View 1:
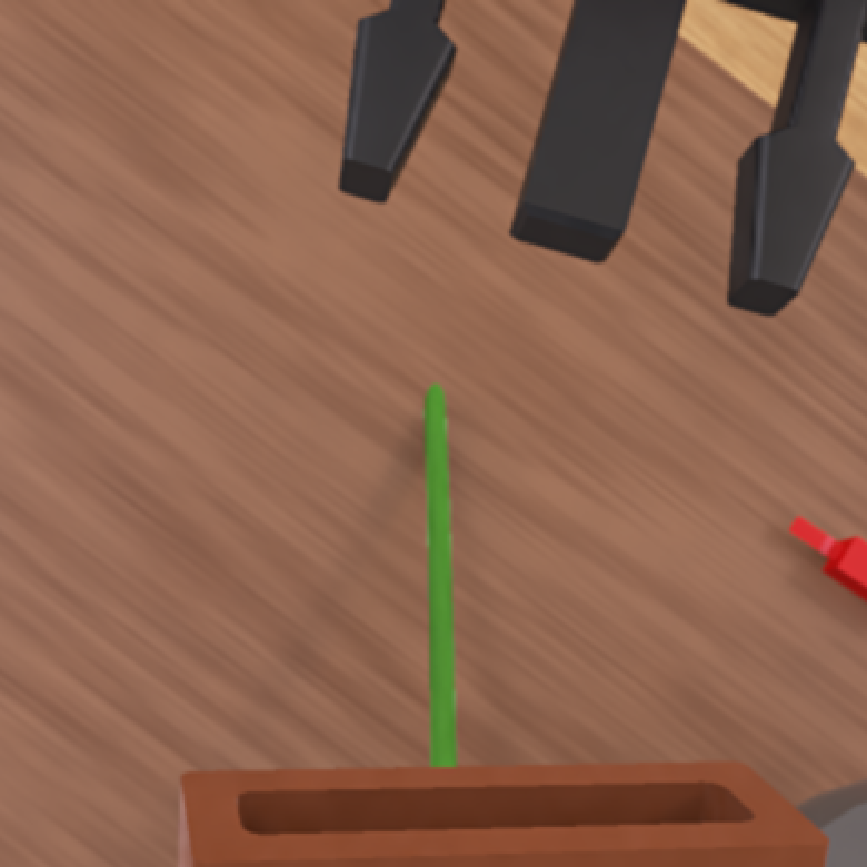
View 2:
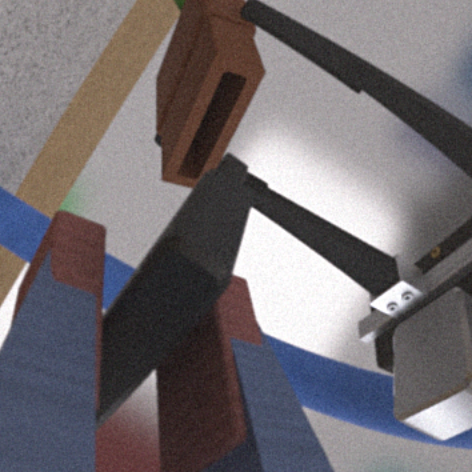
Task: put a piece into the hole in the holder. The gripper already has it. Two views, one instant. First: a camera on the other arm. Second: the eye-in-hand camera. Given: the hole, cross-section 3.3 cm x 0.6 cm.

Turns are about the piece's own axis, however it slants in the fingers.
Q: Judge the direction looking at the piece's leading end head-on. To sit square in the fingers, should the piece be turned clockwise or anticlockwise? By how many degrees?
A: 3° clockwise
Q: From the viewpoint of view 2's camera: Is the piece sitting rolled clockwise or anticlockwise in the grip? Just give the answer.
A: clockwise
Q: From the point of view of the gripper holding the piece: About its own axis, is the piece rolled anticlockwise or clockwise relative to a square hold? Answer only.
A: clockwise
